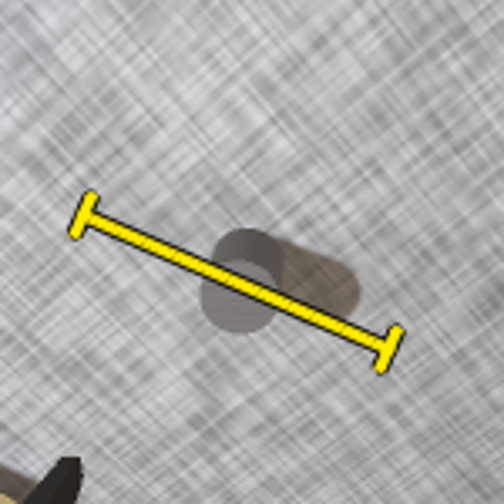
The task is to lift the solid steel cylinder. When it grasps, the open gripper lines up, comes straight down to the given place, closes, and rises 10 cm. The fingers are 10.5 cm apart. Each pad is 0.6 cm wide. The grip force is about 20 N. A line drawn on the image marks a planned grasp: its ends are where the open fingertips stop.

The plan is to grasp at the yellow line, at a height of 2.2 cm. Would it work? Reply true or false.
true
